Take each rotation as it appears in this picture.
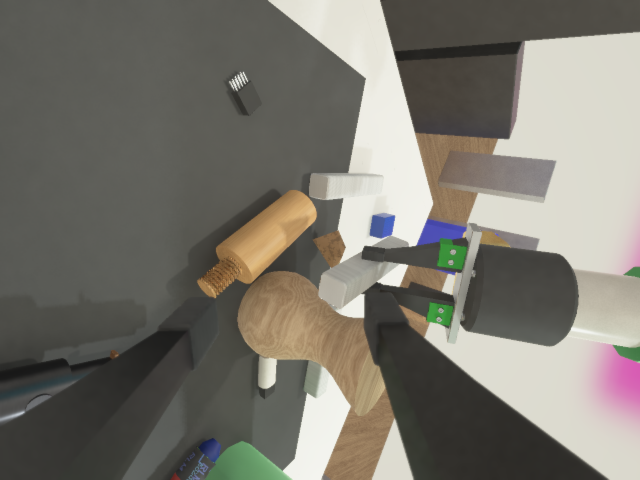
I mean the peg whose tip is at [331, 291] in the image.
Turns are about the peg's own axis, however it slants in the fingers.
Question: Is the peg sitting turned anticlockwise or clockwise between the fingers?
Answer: clockwise
